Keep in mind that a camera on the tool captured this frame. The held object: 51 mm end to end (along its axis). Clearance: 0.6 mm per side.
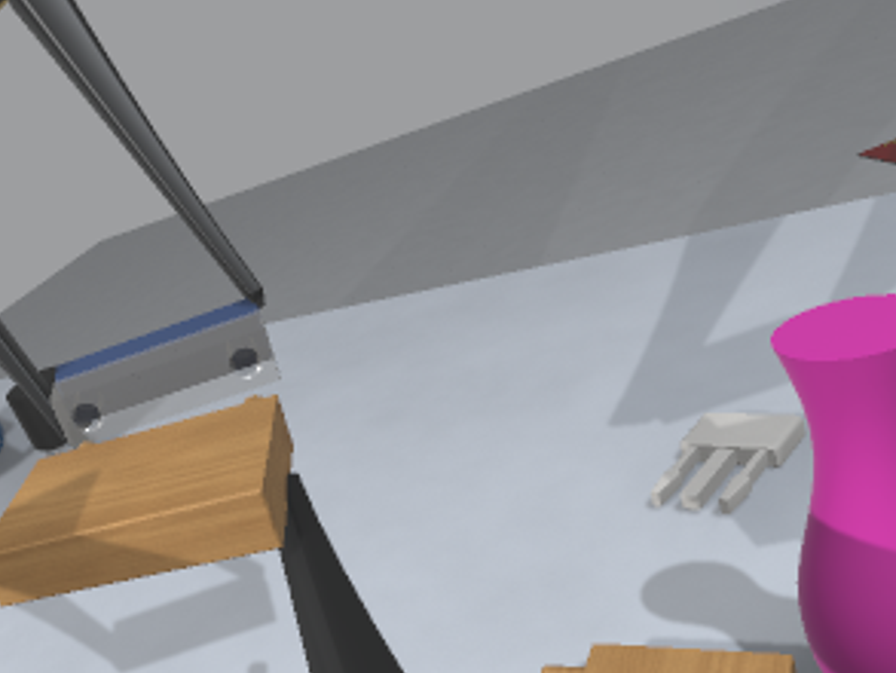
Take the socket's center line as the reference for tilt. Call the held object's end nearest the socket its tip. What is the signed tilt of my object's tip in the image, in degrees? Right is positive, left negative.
11°
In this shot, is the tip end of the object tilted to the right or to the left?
It's tilted to the right.
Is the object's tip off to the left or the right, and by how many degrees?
The right, 11°
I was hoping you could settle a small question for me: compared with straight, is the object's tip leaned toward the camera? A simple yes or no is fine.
No
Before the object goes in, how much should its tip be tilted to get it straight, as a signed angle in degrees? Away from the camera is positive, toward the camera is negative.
-2°
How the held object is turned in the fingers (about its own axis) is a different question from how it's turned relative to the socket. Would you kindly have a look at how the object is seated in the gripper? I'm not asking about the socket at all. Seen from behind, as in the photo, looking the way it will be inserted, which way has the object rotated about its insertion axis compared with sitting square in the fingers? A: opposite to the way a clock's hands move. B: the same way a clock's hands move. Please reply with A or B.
A
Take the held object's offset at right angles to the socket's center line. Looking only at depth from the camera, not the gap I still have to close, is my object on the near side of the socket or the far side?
It's on the far side.
